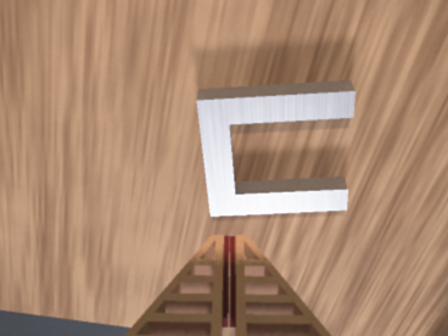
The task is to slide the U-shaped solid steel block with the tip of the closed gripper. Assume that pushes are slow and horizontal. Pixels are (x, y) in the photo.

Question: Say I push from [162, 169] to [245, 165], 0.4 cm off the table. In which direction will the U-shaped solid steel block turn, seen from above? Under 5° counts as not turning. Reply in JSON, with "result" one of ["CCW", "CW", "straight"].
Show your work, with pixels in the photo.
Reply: In the photo, it goes mostly right.
The center of mass is at [262, 153].
The push's line passes below the center of mass.
Pushing right, below the center of mass, turns it counterclockwise.
Answer: {"result": "CCW"}
